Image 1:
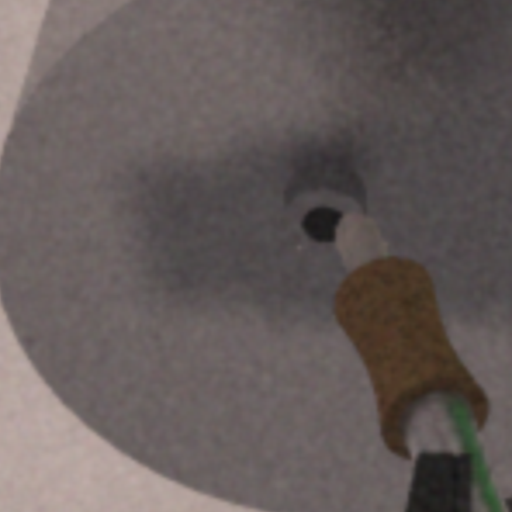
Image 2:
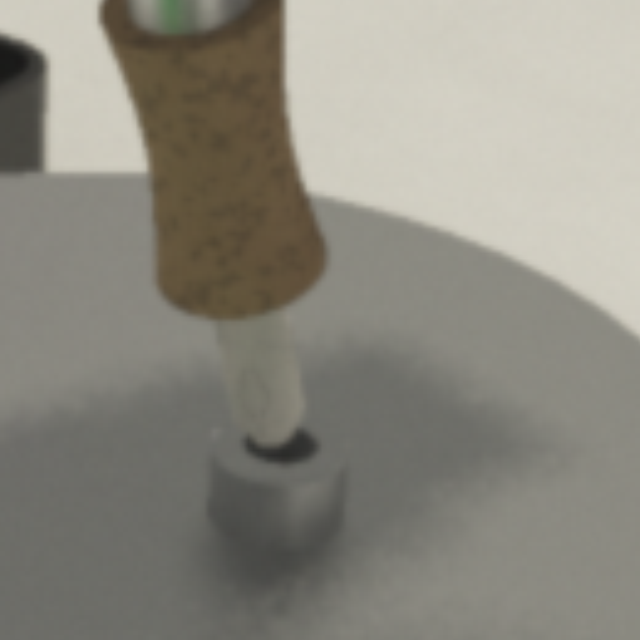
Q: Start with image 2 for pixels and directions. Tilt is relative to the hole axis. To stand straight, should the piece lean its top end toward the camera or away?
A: away
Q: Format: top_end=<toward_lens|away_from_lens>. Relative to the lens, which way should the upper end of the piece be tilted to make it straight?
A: top_end=away_from_lens
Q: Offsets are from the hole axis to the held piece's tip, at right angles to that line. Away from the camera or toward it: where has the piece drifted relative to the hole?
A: Toward it
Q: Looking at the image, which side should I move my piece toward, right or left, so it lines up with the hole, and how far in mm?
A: Right, 0.7 mm
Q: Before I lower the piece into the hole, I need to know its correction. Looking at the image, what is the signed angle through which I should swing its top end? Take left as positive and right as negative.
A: -11°
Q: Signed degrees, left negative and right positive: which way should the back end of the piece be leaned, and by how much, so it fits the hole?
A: +11°
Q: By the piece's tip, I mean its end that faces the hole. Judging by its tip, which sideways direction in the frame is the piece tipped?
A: Right
